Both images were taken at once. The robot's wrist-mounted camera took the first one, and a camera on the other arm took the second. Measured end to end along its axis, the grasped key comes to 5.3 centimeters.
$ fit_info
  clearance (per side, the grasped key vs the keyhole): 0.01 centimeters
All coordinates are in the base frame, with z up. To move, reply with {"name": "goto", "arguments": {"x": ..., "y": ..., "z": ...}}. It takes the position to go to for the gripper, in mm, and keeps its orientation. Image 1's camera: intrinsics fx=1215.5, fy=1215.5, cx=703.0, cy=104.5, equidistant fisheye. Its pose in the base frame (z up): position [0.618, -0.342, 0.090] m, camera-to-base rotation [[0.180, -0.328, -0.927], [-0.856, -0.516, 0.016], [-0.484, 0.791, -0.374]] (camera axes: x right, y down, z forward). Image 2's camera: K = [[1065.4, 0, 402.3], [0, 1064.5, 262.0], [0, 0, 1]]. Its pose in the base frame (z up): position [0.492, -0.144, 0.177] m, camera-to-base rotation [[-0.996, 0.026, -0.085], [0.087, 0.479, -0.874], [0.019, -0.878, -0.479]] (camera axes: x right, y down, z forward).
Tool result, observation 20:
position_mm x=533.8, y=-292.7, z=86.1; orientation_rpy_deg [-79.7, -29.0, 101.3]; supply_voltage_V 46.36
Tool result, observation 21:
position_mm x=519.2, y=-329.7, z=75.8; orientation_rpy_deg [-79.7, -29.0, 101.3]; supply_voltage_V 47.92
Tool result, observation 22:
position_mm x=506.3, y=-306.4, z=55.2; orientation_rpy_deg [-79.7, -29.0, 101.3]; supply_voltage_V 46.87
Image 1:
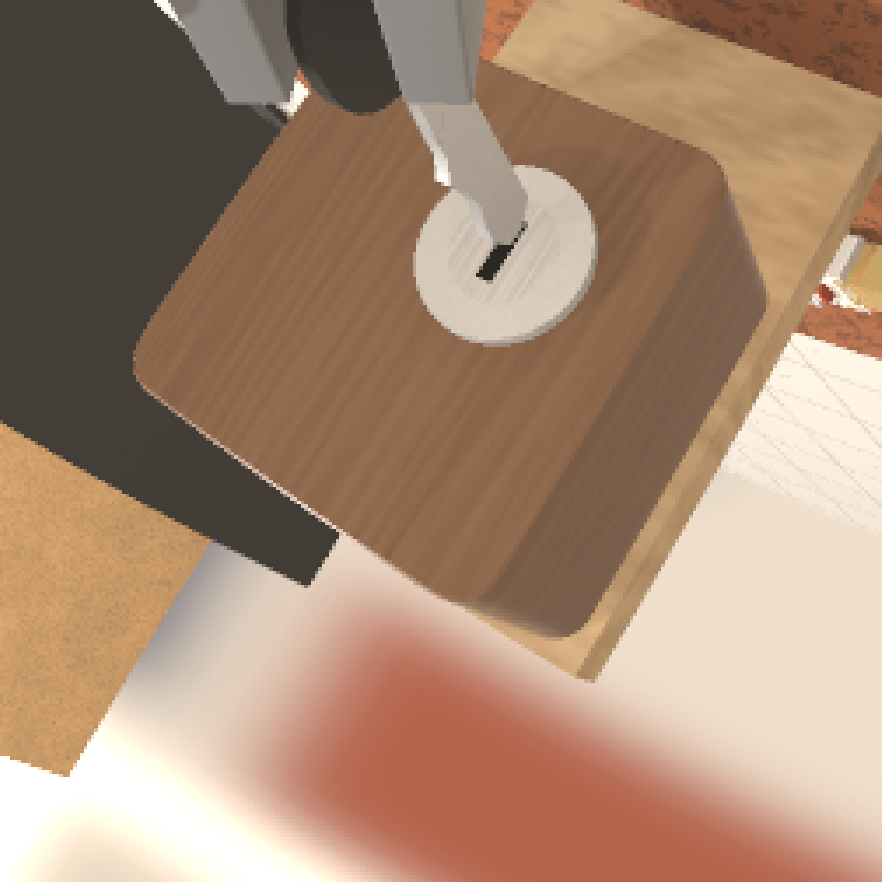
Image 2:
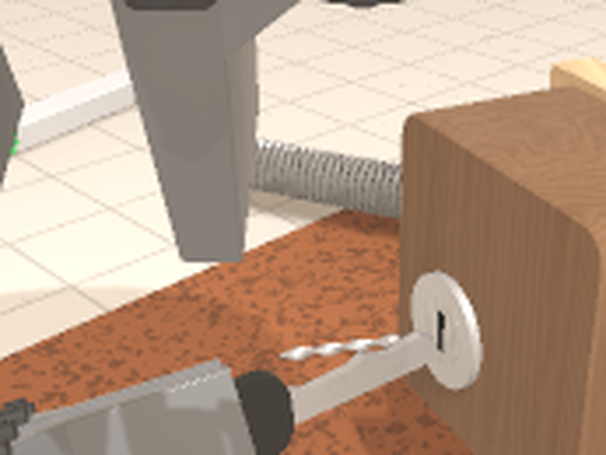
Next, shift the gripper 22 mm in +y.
{"name": "goto", "arguments": {"x": 506.3, "y": -284.4, "z": 55.2}}
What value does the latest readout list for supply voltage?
46.87 V
